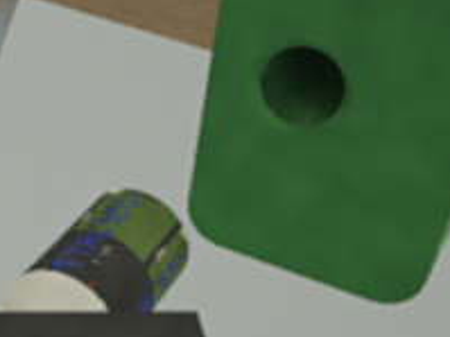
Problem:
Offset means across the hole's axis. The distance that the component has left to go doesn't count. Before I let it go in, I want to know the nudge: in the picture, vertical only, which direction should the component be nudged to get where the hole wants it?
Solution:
Down
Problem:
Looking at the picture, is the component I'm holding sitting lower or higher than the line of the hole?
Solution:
higher
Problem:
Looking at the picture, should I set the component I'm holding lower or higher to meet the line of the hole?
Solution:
lower
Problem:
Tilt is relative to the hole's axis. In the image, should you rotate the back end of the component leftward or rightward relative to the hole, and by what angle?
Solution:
Leftward, 3°
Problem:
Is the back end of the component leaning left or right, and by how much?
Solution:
Right, 3°
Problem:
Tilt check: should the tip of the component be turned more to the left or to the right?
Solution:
right
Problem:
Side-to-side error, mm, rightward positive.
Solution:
-1.6 mm
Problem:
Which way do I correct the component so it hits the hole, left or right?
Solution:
right
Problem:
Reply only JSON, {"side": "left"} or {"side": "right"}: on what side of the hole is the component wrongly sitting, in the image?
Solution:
{"side": "left"}
